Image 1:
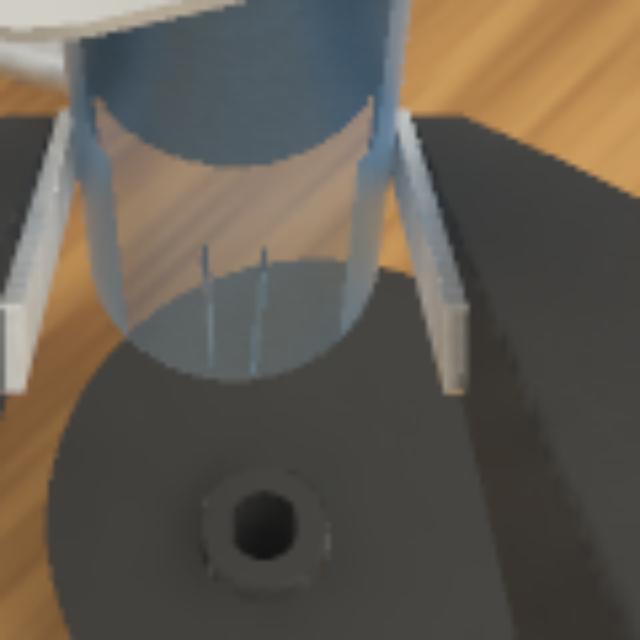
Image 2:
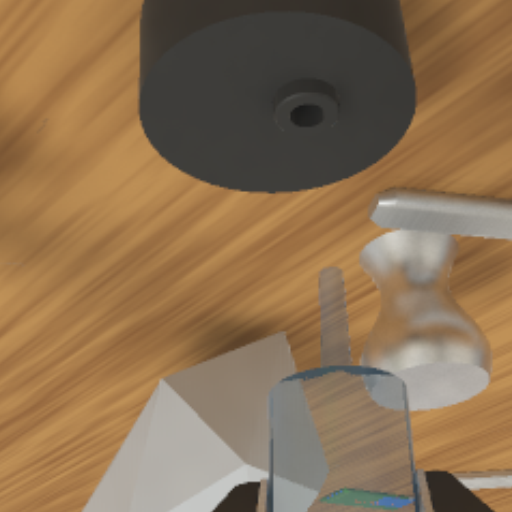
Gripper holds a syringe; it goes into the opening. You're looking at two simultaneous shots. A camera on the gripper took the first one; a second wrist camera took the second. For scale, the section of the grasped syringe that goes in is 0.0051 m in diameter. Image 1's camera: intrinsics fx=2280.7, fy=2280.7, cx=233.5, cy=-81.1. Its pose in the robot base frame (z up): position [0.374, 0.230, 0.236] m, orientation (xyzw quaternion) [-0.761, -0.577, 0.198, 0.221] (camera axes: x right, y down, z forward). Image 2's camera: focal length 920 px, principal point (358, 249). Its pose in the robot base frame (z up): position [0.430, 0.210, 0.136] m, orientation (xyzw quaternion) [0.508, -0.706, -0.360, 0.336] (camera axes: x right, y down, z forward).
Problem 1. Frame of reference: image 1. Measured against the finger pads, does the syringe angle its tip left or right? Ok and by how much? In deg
0 deg
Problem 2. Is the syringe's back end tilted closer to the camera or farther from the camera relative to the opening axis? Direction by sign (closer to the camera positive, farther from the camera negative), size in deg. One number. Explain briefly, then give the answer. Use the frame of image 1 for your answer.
If it were straight, the syringe would be seen about 24° from end-on
It's seen about 22° from end-on
Its back end leans 24 - 22 = 2° closer to the camera, so its tip points farther from the camera
=> 2
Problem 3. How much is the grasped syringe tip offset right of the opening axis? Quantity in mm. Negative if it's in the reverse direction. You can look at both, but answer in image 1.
-1.0
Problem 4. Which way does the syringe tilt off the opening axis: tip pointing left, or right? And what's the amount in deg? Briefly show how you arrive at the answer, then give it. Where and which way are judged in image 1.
Tip at (234, 357)
50 mm back along its center line: (234, 62)
If it were straight, that would be at (199, 47)
The difference has a component of 33.1 px right
At about 15.3 px/mm, that's 33.1 / 15.3 = 2.2 mm
Its back end leans asin(2.2 / 50) = 3° that way, so its tip points left
=> 3 deg left
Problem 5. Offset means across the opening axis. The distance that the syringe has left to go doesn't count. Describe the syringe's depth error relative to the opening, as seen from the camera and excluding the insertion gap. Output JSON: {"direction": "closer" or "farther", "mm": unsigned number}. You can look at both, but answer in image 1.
{"direction": "farther", "mm": 3.0}
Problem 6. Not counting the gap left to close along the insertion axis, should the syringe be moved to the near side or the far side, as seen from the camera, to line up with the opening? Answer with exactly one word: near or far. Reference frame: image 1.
near
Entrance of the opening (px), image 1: (263, 525)
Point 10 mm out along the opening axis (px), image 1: (259, 487)
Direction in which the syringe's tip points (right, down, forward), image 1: [0.00, 0.55, 0.84]
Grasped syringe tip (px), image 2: (331, 273)
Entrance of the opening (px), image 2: (307, 115)
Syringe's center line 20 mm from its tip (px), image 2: (337, 380)
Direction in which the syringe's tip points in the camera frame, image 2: [-0.06, -0.84, 0.54]
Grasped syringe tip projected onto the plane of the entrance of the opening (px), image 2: (315, 125)
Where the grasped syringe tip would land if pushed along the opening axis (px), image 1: (249, 496)
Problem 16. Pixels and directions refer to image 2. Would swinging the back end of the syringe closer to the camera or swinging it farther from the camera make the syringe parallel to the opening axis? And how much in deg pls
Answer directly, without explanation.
1 deg farther
